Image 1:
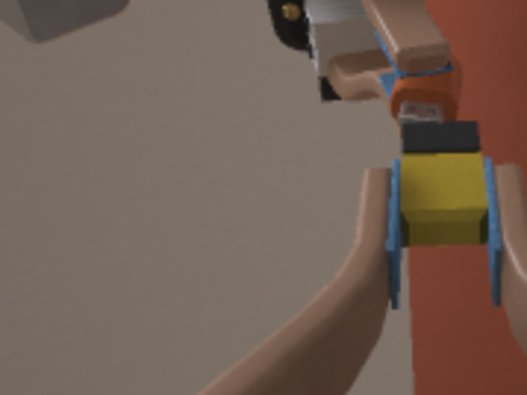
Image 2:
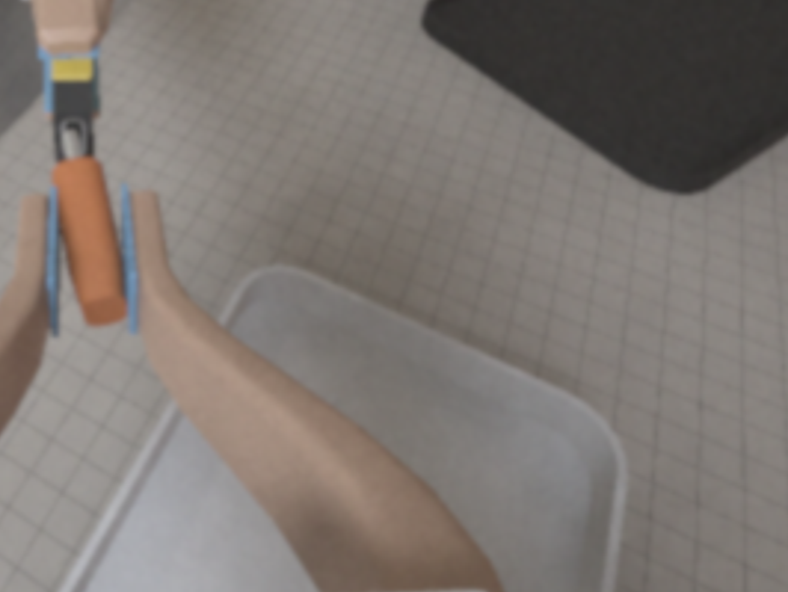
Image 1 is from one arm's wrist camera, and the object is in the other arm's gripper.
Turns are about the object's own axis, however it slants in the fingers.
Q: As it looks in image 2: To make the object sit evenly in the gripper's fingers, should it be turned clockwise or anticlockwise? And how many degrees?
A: 6 degrees clockwise
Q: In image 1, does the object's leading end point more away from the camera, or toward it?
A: toward
